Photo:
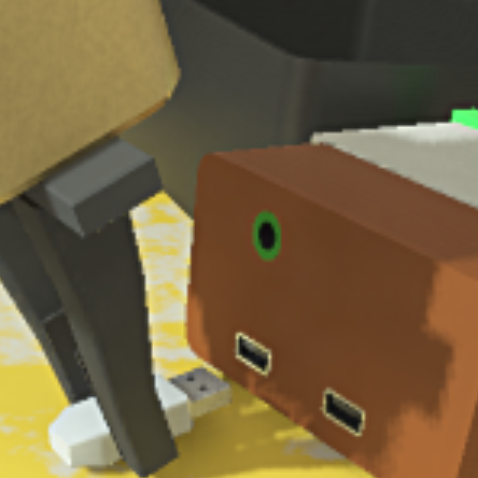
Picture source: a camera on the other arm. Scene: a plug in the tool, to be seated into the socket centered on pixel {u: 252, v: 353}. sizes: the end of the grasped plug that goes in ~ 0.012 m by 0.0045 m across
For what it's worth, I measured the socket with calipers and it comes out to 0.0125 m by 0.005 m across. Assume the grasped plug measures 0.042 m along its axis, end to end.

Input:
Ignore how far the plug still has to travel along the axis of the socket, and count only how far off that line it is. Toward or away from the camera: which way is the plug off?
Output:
Toward the camera
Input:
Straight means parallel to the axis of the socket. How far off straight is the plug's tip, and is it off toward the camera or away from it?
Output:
5°, toward the camera
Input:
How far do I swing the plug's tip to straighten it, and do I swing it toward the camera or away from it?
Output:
5°, away from the camera
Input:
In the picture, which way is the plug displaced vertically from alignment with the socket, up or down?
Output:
Down
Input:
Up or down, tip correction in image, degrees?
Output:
Down 8°
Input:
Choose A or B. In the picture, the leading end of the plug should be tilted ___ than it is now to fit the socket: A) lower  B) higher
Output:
A
